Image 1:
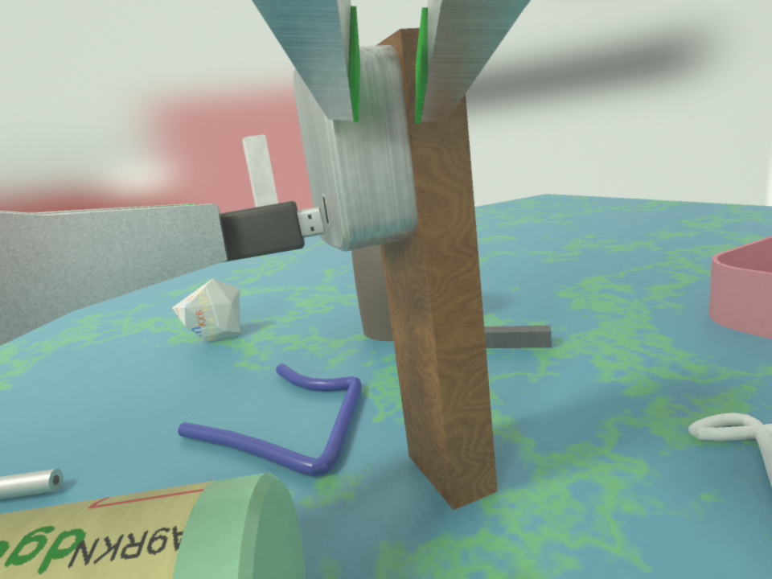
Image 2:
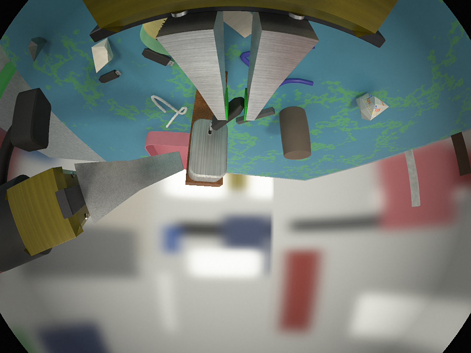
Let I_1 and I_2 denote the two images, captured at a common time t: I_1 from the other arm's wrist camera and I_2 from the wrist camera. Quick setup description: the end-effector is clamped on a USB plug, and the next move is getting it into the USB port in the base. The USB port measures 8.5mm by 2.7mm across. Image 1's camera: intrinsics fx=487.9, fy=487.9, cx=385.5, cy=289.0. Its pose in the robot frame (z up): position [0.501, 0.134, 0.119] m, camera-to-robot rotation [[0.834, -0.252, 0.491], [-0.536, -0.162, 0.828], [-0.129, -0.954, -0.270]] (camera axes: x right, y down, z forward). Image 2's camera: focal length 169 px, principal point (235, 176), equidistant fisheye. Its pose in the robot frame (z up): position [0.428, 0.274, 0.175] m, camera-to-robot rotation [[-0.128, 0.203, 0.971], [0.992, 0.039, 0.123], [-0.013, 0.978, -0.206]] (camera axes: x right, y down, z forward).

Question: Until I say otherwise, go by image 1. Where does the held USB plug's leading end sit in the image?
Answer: (322, 220)
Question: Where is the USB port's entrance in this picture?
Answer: (325, 210)
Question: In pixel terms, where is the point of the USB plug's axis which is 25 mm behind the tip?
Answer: (240, 234)
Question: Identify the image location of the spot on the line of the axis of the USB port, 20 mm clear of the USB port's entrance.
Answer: (258, 221)
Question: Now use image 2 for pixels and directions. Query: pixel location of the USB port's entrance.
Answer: (210, 130)
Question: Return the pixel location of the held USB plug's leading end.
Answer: (210, 126)
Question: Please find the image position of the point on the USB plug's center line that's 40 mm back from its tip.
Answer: (239, 104)
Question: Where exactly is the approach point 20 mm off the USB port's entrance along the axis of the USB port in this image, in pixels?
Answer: (214, 118)
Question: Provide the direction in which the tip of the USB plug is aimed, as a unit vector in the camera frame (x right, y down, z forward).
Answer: [-0.62, 0.19, 0.76]
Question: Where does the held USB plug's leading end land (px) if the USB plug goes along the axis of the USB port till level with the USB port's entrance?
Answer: (210, 127)
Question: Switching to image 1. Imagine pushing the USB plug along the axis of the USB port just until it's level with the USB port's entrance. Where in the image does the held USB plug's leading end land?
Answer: (327, 219)
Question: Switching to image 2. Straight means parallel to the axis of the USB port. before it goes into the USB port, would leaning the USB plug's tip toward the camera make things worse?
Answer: yes
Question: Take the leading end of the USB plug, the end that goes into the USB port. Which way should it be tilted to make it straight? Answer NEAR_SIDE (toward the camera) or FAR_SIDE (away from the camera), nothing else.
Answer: FAR_SIDE
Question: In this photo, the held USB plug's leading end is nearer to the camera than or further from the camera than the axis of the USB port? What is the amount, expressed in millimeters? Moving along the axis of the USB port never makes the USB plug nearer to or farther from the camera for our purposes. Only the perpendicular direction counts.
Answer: further, 2.7 mm
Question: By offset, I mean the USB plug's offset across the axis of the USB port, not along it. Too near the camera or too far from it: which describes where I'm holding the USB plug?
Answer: Too far from it.
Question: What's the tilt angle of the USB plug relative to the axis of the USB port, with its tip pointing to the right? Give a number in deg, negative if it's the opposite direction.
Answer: -19
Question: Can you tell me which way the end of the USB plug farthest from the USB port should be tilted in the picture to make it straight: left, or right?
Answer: Left
